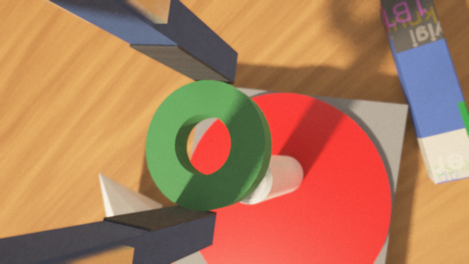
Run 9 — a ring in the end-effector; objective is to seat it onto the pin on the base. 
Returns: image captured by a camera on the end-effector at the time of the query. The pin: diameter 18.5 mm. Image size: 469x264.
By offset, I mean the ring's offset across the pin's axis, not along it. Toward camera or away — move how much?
10.2 mm toward the camera.

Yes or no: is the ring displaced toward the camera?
No

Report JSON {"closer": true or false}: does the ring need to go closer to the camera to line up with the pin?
{"closer": true}

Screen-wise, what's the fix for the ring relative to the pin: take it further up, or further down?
Take it further down on the screen.

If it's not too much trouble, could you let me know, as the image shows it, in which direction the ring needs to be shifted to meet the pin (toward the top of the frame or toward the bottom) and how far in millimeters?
Toward the bottom of the frame, 11.8 mm
